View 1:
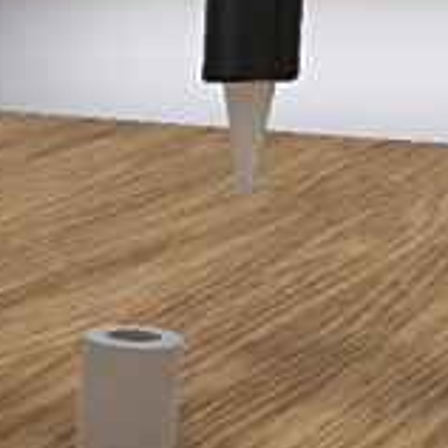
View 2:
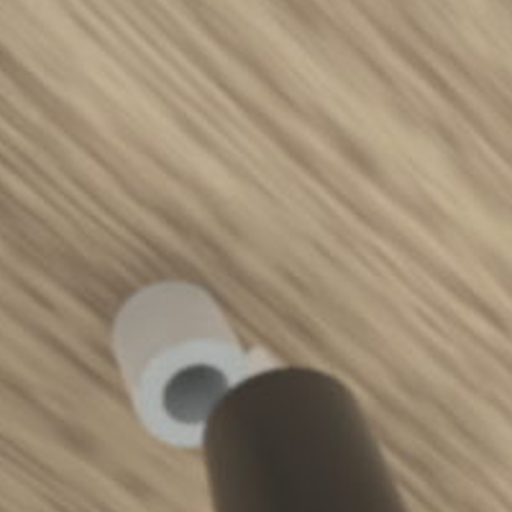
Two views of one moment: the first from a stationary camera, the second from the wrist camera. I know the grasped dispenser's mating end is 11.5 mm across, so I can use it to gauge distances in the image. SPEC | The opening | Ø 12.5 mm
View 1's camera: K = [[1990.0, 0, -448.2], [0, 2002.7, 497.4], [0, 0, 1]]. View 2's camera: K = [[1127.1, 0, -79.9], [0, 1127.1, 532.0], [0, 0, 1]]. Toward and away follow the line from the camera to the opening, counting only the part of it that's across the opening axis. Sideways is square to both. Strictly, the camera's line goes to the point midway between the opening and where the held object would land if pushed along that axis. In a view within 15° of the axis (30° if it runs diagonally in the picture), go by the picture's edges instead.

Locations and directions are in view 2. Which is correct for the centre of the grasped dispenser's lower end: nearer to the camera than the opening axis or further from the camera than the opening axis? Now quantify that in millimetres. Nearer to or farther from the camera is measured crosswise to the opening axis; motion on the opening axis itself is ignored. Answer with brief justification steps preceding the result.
View 2: tip at (256, 354), opening at (196, 394)
View 1: tip at (244, 195), opening at (133, 335)
Let g be the gap along the axis, d the offset away from view 2's camera, and s the offset to the right in view 2
s ≈ 11.4 mm
In view 2 it looks -1.5 mm out along the axis: 0.51 g + 0.86 d - 0.05 s = -1.5
In view 1 it looks 32.7 mm out along the axis: 0.98 g - 0.17 d - 0.13 s = 32.7
Solving: g = 31.5 mm, d = -19.7 mm
=> Nearer, 19.7 mm
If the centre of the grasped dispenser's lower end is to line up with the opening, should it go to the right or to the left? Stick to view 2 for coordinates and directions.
Left
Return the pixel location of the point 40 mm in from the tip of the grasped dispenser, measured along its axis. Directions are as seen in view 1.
(253, 11)
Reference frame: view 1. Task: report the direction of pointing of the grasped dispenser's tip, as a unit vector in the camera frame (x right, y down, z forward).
[0.01, 0.98, 0.18]
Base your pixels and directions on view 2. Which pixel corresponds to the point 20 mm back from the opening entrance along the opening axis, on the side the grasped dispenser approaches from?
(221, 449)
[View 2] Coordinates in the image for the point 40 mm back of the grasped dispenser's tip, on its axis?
(301, 497)
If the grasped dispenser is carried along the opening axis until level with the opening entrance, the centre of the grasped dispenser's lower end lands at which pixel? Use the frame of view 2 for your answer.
(208, 276)
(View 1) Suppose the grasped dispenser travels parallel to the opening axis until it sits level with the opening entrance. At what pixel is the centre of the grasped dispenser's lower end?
(229, 333)
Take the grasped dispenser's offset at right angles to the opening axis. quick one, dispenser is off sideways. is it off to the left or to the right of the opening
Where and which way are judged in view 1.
to the right
